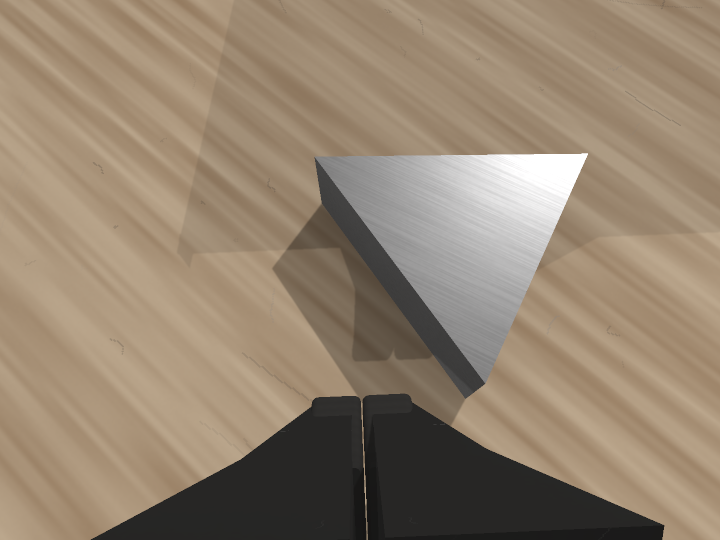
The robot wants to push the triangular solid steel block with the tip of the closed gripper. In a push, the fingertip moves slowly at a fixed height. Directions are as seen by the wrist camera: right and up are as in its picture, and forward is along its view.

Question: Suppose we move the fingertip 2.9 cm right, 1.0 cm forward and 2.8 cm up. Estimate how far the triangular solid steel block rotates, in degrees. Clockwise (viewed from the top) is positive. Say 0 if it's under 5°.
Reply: -50

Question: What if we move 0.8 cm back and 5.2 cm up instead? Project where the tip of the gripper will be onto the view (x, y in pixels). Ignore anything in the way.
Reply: [363, 115]
